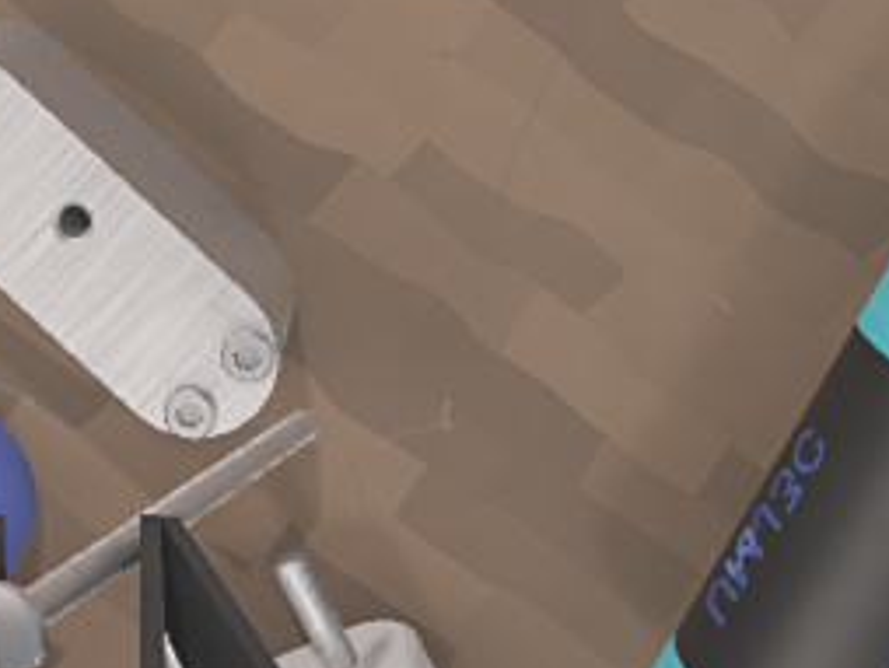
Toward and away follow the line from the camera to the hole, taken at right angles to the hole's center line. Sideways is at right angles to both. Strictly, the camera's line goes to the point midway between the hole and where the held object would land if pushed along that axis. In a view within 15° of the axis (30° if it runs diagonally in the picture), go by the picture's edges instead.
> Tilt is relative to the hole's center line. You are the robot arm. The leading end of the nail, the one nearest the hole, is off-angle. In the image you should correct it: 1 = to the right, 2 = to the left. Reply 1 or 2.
2
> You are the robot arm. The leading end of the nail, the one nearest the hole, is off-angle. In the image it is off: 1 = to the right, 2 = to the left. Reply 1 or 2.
1
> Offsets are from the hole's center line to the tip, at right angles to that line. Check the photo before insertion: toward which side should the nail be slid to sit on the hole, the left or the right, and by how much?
The left, 32 mm
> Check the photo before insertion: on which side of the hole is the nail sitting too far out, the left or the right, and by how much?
The right, 32 mm
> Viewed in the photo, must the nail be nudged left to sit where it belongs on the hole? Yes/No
Yes
